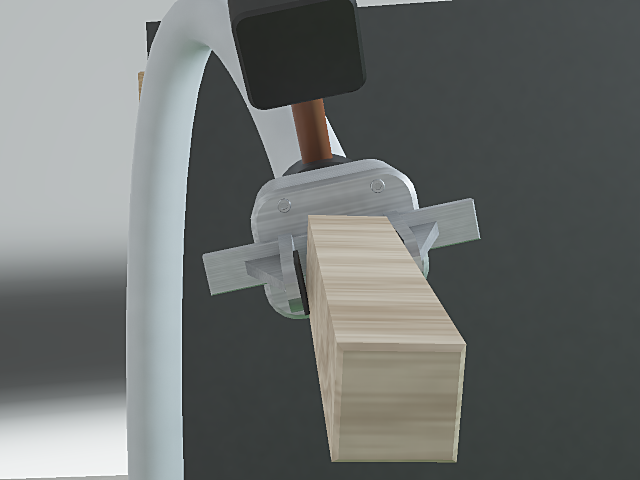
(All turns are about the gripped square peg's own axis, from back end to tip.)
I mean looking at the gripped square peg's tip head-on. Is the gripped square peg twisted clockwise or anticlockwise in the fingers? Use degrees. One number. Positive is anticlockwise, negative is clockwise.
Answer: -13.6

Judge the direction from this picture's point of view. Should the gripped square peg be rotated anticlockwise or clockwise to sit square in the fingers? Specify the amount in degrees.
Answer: Anticlockwise, 13.6°

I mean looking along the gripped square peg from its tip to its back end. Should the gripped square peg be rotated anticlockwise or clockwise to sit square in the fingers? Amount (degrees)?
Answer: Anticlockwise, 13.6°
